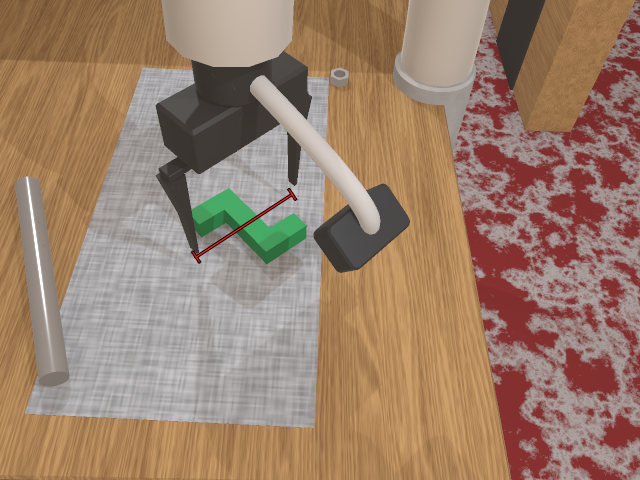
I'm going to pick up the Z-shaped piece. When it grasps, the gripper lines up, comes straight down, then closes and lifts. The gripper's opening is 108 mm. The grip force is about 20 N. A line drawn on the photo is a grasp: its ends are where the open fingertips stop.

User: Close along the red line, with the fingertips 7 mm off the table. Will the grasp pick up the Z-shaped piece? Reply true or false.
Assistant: true
